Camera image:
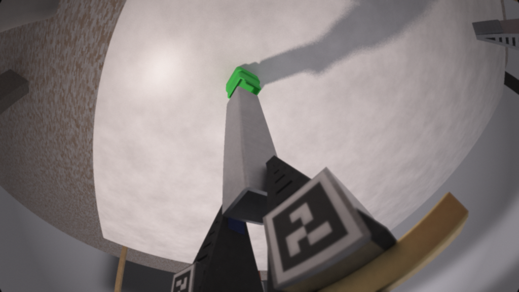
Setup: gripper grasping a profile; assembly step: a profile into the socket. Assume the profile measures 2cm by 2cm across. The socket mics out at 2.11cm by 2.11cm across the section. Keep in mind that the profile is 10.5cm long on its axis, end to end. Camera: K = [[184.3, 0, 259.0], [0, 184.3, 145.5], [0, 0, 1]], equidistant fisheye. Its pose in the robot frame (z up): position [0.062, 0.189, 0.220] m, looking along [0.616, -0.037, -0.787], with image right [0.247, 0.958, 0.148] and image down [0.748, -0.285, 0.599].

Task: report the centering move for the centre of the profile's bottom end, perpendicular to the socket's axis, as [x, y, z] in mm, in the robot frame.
[1.2, 3.0, 0.0]

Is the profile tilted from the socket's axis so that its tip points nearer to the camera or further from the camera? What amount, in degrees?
further, 1°

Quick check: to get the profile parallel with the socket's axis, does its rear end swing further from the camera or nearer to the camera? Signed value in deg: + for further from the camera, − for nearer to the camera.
1

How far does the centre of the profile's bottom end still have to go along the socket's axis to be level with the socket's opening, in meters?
Unclear at this size: roughly 0.0130 to 0.0320 m. A closer look would help.

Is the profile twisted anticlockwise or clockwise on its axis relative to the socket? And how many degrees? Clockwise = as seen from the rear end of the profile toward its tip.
anticlockwise, 1°

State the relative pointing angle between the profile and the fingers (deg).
9°

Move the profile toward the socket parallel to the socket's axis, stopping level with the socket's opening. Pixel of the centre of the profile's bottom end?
[240, 92]

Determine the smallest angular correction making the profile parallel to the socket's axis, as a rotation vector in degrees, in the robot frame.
[-1, 1, 0]

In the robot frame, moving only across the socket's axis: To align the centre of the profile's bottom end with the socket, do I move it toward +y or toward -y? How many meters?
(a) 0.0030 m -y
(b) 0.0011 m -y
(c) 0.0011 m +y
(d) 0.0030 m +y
d

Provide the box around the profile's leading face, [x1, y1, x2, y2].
[226, 85, 258, 115]

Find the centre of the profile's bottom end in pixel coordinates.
[242, 100]

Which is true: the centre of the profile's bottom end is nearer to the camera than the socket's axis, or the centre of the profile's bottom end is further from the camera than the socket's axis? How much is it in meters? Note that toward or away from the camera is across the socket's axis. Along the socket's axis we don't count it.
nearer, 0.0009 m

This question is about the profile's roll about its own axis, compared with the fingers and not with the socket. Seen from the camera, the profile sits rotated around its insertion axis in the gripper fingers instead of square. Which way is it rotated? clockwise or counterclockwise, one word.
counterclockwise

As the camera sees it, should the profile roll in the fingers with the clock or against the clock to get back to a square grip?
with the clock

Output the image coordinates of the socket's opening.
[244, 93]
